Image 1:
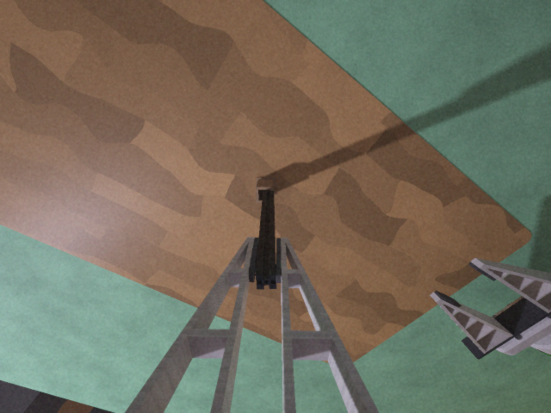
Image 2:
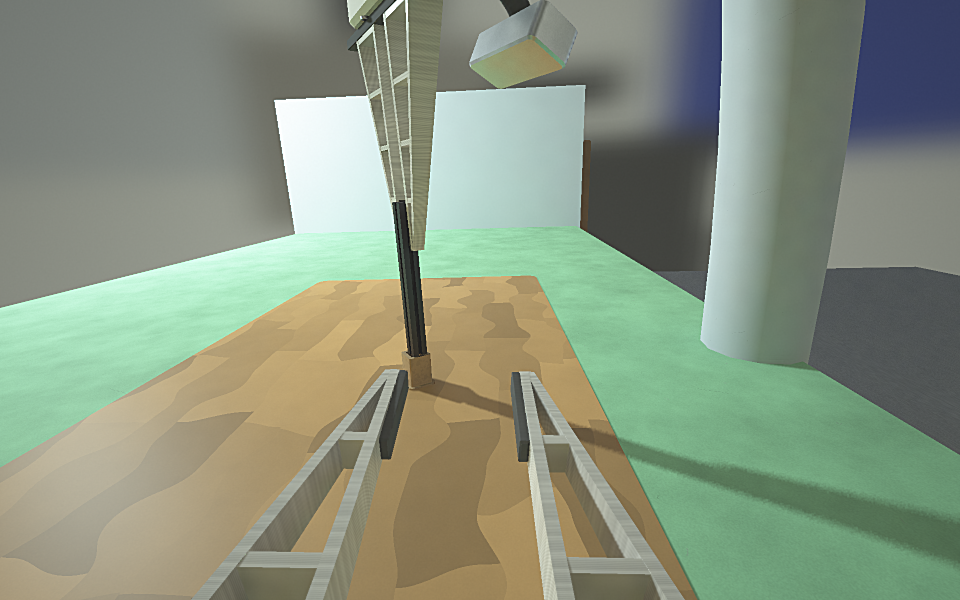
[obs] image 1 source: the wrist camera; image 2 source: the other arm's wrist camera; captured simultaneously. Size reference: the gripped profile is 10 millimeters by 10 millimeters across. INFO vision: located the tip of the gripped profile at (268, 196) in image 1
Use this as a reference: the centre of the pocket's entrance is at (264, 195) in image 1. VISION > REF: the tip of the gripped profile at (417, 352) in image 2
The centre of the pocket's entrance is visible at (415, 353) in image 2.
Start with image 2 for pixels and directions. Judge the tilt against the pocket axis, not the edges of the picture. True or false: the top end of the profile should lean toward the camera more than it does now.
False
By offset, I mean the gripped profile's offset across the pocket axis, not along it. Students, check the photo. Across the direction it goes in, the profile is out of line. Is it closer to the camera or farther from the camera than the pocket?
Closer
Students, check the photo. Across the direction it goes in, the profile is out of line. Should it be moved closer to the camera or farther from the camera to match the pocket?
Farther
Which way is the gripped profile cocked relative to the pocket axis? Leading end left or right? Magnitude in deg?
1° right
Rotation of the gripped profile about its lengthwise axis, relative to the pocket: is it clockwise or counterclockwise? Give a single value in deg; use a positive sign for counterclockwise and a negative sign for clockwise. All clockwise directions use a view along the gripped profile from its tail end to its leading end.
2
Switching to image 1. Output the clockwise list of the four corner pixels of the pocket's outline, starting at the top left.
(258, 189), (270, 189), (270, 200), (258, 200)
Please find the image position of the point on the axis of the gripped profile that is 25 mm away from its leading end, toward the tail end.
(268, 209)
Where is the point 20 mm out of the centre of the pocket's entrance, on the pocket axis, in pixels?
(263, 204)
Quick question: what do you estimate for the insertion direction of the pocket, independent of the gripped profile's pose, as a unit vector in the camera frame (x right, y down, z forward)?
[0.01, -0.44, 0.90]
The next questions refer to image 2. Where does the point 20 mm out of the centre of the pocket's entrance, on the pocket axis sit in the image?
(413, 325)
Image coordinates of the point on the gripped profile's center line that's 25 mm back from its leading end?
(414, 318)
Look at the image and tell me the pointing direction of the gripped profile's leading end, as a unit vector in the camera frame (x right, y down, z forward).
[0.04, 0.95, 0.32]
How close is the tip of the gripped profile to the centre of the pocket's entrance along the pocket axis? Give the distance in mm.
1 mm
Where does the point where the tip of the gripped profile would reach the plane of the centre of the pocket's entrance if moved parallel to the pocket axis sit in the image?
(417, 354)
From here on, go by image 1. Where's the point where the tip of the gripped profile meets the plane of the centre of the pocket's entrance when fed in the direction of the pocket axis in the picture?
(268, 195)
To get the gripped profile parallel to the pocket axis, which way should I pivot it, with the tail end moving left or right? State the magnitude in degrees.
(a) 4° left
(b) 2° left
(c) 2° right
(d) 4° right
b
